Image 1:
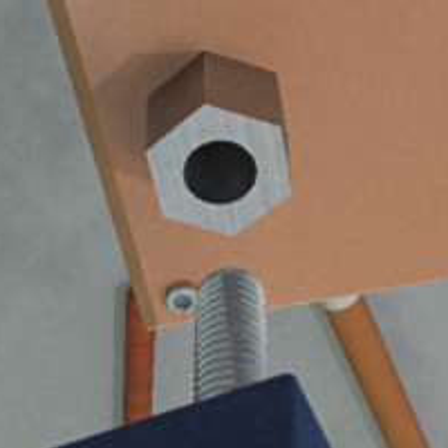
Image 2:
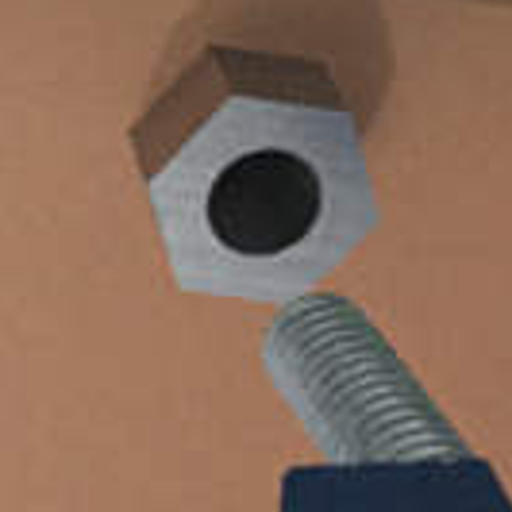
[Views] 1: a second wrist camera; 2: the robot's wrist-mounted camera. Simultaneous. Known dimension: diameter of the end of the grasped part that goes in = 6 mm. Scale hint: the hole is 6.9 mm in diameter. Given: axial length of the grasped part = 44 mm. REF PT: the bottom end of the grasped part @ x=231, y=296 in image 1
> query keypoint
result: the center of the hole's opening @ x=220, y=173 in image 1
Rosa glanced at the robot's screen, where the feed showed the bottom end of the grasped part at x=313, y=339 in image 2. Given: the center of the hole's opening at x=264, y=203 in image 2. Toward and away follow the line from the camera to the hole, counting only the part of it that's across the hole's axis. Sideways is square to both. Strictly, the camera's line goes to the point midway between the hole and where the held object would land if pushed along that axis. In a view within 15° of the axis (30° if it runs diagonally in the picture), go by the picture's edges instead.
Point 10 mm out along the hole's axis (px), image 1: x=222, y=239
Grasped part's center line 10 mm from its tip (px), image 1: x=230, y=363
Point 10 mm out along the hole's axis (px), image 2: x=294, y=271
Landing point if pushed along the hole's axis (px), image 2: x=257, y=211
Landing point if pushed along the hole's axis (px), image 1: x=226, y=174
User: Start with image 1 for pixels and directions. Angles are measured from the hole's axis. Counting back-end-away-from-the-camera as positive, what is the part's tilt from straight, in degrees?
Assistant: -7 degrees
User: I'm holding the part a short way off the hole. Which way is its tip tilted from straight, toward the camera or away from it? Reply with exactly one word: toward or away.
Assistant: away
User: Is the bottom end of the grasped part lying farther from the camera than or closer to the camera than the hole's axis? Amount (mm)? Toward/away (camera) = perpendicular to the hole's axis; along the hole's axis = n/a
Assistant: 0.1 mm farther
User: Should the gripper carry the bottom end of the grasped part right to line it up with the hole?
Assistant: No
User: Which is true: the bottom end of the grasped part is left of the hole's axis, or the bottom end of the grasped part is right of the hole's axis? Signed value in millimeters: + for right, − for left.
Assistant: 0.6
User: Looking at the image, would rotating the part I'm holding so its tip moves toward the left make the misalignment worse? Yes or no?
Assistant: No
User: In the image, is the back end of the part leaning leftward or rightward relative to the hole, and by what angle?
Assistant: Leftward, 2°
